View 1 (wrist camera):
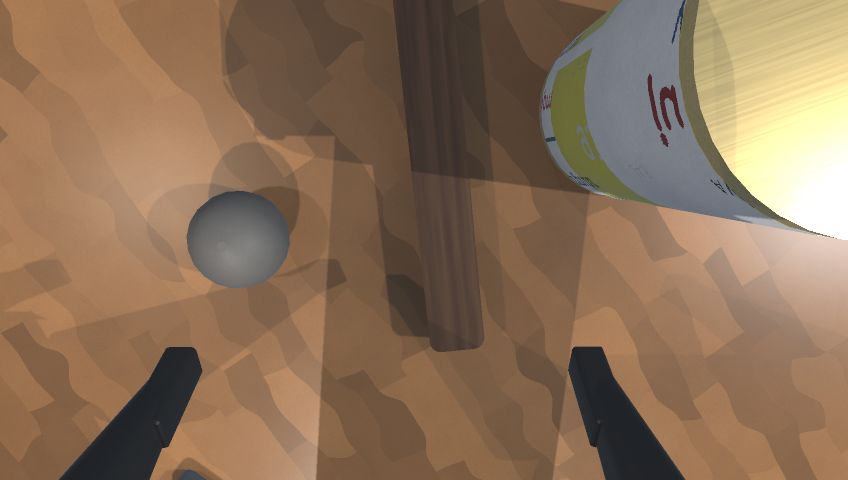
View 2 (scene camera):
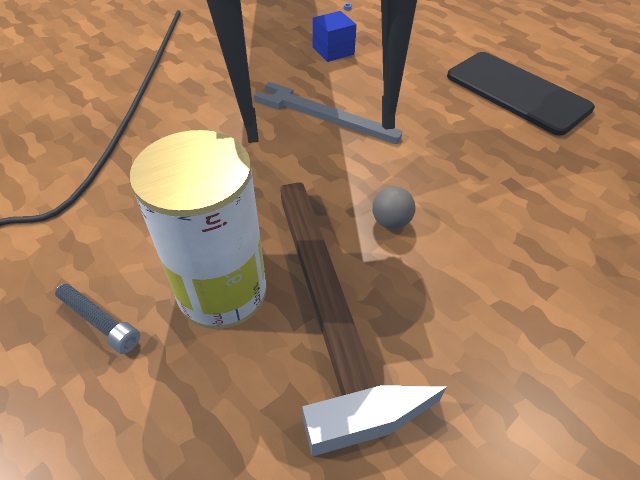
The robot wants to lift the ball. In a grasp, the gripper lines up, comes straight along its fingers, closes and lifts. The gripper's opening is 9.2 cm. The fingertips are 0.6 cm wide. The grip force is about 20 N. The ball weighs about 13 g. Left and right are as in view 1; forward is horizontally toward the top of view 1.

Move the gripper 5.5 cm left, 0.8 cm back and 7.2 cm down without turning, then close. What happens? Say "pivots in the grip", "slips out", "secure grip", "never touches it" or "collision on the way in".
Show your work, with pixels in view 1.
Open fingertips: (132, 313) and (374, 313)
Their height above the table: 1.0 cm
Way in: clear.
Between the pads: nothing. They close 1.0 cm to the side of it.
Answer: never touches it
